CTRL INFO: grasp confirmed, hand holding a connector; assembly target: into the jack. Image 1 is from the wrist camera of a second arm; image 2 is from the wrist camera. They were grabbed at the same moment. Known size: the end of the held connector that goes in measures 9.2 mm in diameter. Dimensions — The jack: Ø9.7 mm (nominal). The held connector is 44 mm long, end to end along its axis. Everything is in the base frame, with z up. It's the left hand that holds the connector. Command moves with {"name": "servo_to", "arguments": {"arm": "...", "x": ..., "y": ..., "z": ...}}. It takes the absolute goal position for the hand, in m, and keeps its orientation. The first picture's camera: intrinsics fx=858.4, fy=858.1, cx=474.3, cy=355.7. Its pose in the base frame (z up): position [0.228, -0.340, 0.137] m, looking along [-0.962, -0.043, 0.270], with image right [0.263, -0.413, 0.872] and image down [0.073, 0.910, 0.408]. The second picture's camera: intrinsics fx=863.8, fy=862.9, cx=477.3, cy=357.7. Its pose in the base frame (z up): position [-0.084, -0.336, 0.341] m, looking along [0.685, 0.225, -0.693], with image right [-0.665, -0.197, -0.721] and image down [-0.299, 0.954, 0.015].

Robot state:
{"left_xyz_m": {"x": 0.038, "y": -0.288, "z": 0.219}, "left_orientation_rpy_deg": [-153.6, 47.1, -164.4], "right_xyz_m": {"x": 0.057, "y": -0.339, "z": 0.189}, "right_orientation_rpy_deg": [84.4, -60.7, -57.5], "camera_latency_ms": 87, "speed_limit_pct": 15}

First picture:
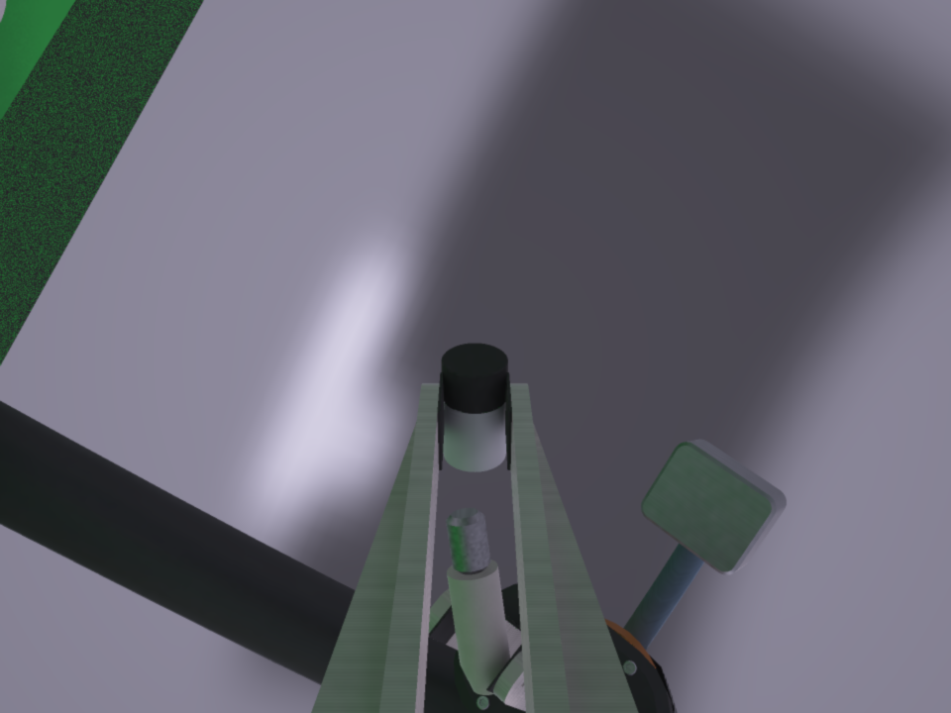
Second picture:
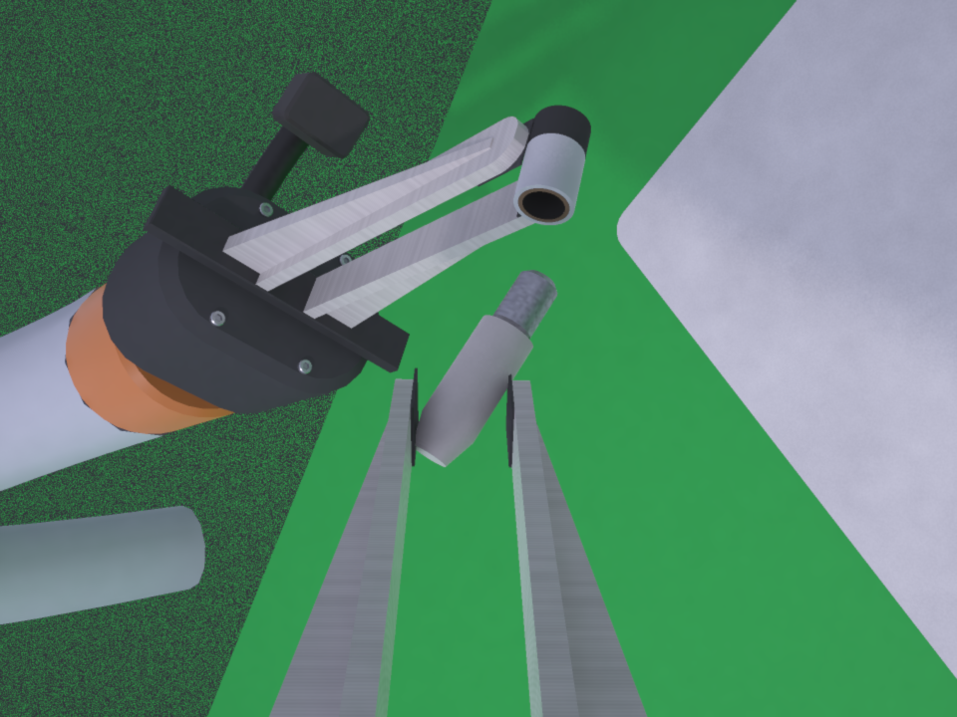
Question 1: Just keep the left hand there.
{"name": "servo_to", "arguments": {"arm": "left", "x": 0.038, "y": -0.288, "z": 0.219}}
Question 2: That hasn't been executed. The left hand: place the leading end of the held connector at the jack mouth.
{"name": "servo_to", "arguments": {"arm": "left", "x": 0.049, "y": -0.303, "z": 0.212}}
